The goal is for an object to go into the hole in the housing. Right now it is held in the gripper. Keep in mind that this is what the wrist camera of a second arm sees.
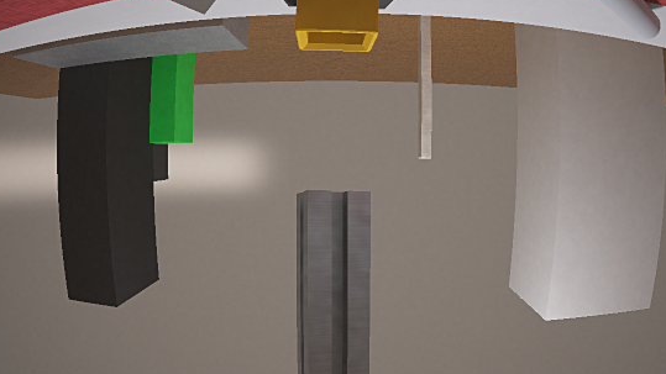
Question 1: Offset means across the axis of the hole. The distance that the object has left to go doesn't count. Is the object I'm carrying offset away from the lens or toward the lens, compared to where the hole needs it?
It's offset toward the lens.
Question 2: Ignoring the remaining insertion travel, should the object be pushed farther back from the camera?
Yes.
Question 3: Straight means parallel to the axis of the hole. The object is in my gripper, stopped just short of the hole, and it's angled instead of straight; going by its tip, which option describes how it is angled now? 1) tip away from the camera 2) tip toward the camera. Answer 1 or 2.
1
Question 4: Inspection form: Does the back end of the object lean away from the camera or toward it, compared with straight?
The back end leans 10° toward the camera.
